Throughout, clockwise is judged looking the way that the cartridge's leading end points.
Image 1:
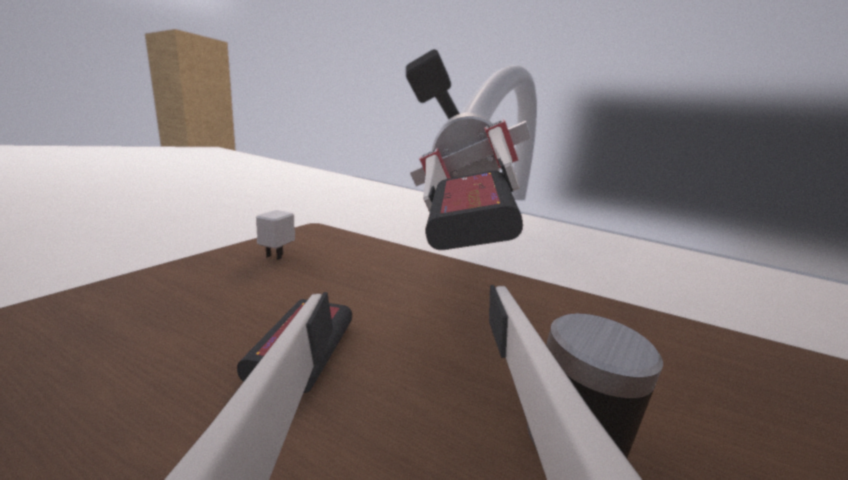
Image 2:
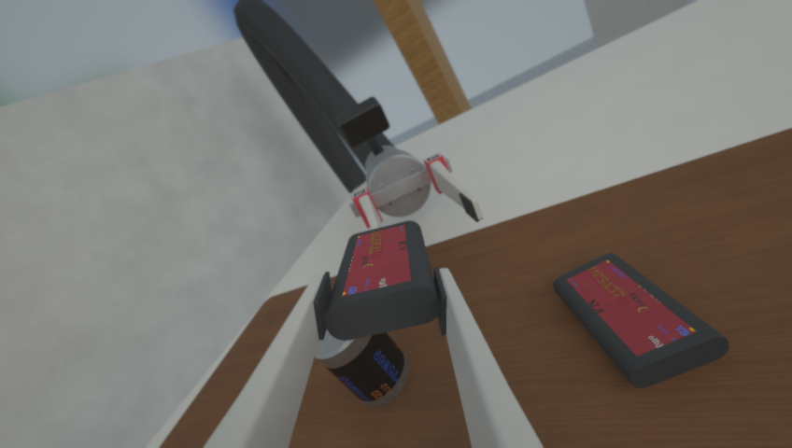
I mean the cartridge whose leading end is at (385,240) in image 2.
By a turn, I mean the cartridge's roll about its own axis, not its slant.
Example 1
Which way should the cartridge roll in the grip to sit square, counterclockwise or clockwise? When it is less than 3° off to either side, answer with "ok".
Clockwise
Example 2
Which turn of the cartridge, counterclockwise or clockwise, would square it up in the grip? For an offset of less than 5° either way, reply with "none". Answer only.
Clockwise
